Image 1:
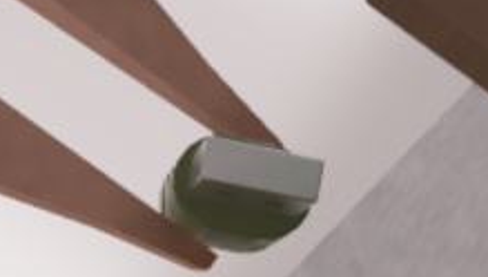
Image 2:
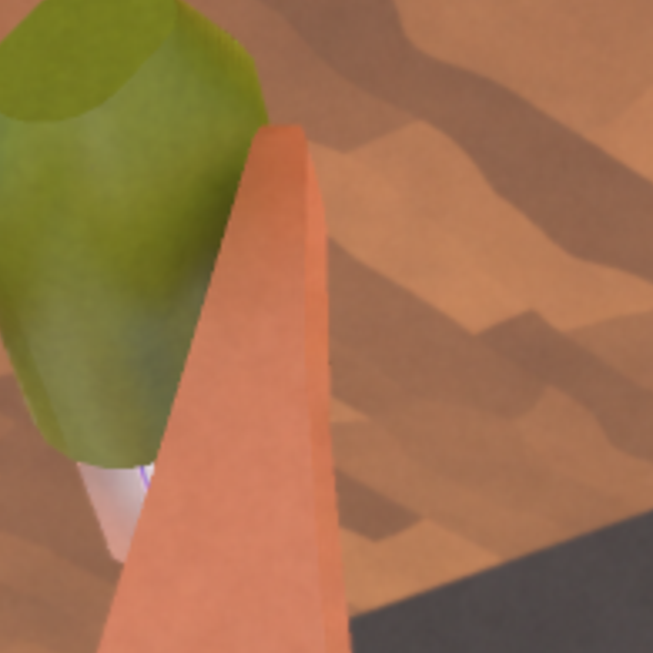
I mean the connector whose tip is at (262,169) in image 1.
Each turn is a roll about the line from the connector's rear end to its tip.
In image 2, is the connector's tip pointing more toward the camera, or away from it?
Away
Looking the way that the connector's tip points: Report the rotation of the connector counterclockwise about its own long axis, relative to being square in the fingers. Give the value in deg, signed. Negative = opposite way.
-23
